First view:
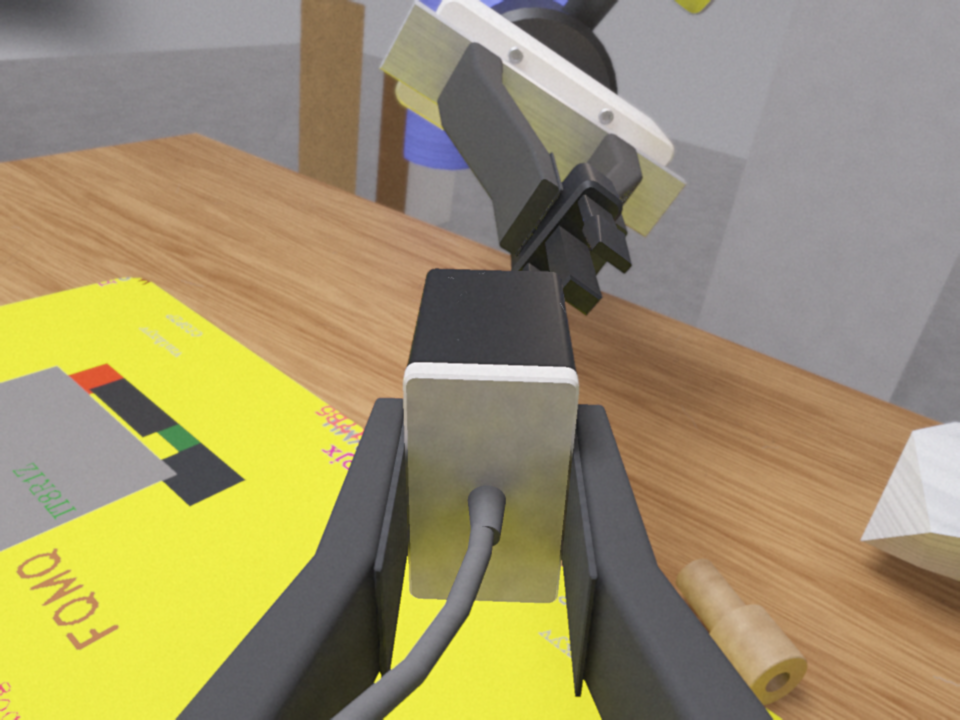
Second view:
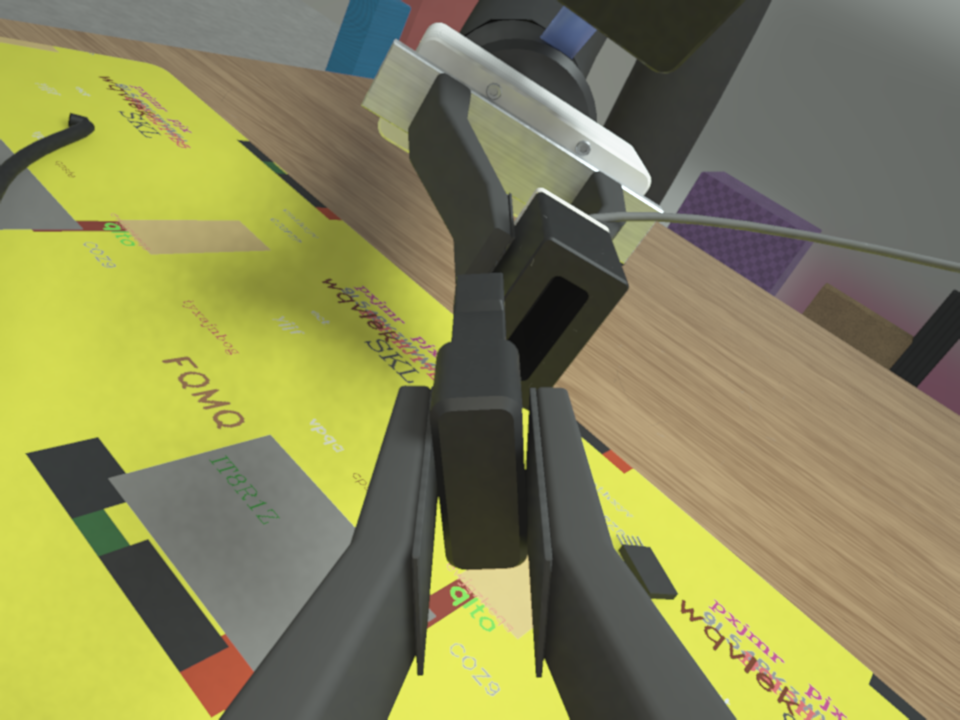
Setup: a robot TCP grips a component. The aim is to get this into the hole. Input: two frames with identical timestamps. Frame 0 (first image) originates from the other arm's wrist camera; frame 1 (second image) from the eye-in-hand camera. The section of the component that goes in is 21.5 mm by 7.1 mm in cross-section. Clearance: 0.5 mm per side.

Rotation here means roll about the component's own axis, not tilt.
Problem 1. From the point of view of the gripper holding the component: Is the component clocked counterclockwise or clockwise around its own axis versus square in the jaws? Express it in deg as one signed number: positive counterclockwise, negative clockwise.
4
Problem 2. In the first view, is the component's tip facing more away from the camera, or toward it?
Toward
